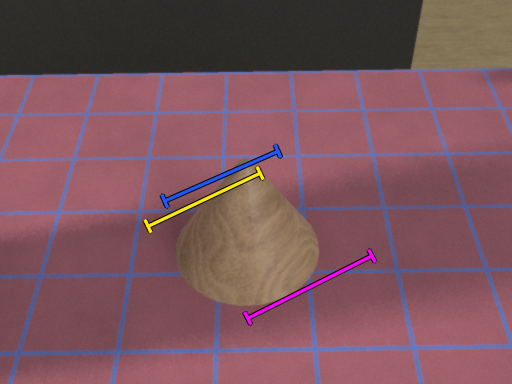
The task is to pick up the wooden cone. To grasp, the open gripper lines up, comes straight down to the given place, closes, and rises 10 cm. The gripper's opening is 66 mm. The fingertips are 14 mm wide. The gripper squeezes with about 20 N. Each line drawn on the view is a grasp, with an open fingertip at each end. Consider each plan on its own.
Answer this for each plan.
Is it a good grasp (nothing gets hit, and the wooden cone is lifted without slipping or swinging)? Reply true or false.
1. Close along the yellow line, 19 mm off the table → false
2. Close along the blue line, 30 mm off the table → false
